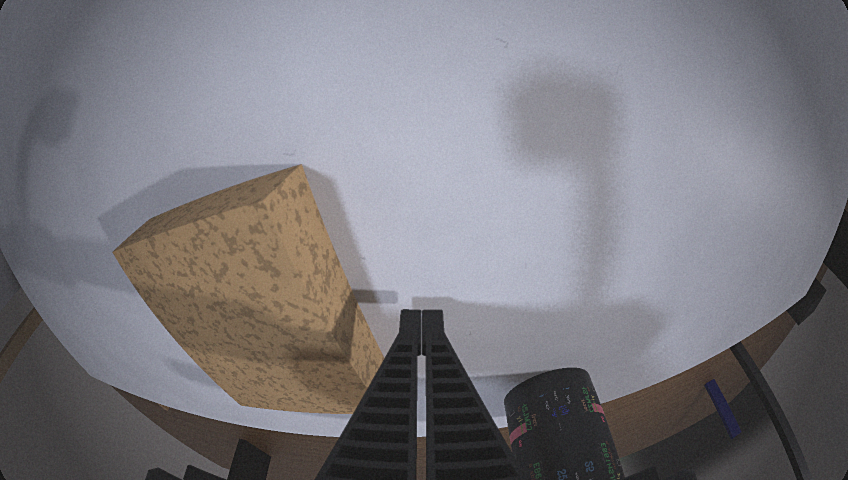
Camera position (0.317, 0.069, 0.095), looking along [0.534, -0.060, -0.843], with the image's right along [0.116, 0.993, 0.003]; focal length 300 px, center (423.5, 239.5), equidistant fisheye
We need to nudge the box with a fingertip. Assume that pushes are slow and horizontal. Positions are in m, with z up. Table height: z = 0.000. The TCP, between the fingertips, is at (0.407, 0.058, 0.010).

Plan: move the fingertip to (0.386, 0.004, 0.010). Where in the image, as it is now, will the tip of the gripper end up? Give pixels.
(283, 286)

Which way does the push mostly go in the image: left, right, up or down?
left

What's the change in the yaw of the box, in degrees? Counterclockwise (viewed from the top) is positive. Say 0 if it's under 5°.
15

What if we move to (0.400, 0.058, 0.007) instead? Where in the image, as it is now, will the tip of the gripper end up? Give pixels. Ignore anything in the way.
(419, 299)

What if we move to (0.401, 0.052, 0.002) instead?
(406, 293)

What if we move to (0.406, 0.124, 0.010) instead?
(574, 294)
